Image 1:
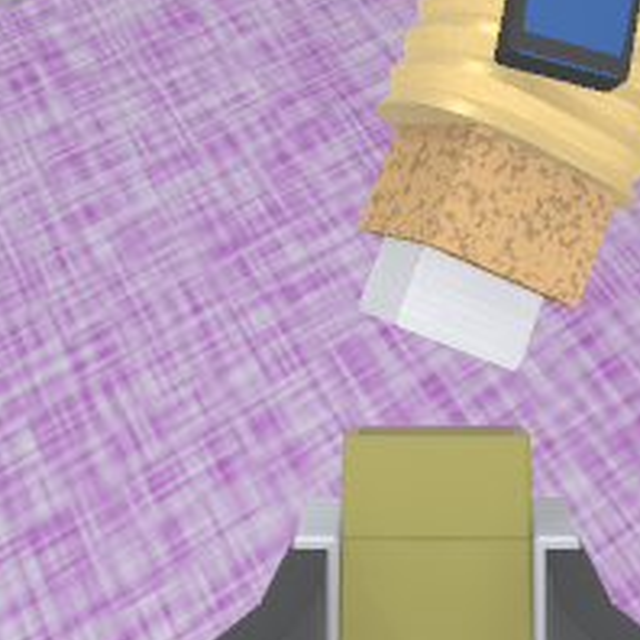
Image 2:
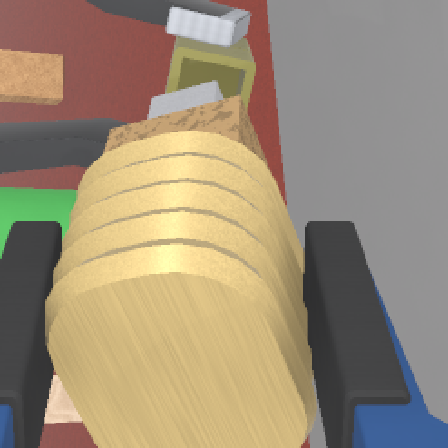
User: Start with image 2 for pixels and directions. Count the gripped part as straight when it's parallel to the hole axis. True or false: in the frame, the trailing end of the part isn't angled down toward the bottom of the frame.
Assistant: False
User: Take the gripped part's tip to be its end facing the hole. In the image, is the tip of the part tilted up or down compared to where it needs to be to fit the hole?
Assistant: up
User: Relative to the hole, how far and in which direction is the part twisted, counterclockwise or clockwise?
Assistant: It's twisted 31° counterclockwise.
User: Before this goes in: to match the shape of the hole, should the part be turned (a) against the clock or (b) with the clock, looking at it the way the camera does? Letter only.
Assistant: b
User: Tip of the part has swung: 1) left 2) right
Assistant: 2
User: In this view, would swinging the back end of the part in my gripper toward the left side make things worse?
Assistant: Yes
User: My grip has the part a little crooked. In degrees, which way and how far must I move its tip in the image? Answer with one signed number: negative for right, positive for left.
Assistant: 4°
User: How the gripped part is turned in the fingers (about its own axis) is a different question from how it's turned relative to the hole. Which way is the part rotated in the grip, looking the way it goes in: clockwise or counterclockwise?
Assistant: counterclockwise
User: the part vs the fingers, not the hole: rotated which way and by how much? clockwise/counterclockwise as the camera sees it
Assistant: counterclockwise, 20°
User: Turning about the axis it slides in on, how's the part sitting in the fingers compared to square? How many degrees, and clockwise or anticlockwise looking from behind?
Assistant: 20 degrees anticlockwise
